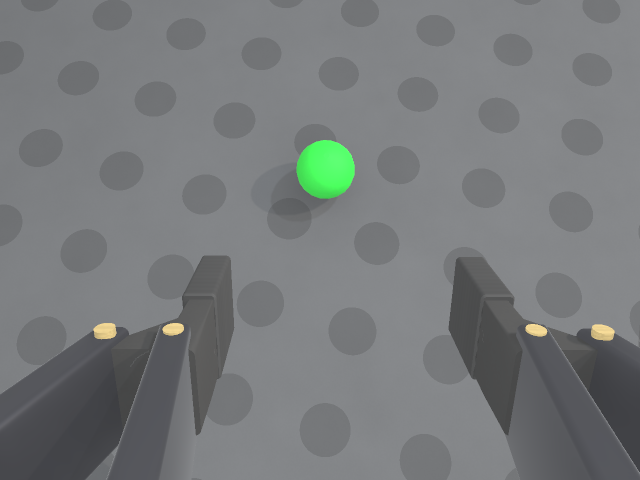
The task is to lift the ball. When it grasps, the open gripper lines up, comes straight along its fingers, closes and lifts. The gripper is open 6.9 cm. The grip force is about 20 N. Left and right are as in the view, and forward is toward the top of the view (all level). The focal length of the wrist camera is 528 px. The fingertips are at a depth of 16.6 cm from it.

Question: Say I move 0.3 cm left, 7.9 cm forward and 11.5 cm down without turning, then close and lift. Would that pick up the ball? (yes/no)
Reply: no
